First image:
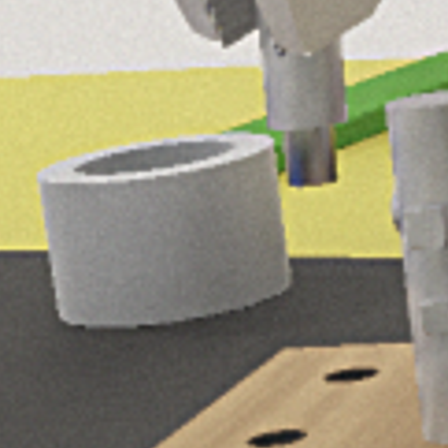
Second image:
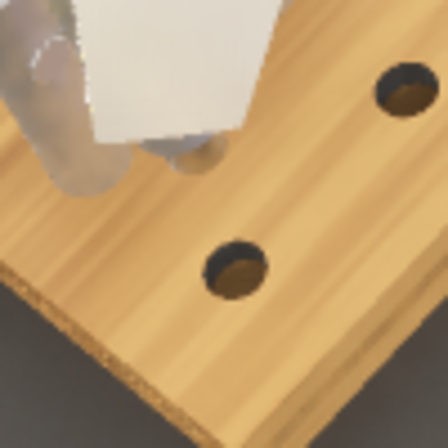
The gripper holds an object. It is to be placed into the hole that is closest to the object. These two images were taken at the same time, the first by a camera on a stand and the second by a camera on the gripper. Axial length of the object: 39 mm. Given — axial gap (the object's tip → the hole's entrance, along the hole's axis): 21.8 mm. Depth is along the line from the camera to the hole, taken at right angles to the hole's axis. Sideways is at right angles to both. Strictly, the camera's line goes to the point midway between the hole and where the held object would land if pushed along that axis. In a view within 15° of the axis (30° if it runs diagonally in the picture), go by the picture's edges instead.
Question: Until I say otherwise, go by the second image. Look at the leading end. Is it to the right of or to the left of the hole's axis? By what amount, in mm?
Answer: Right, 2 mm
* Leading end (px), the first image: (312, 183)
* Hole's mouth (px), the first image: (351, 375)
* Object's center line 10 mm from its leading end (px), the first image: (304, 89)
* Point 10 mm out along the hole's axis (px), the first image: (340, 286)
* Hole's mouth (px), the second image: (235, 269)
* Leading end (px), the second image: (197, 149)
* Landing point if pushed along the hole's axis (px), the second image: (254, 264)
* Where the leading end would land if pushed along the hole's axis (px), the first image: (337, 379)
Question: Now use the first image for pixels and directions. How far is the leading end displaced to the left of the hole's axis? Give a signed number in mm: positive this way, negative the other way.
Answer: +2
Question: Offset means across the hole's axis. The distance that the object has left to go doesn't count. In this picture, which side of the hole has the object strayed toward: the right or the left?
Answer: It has strayed toward the left.
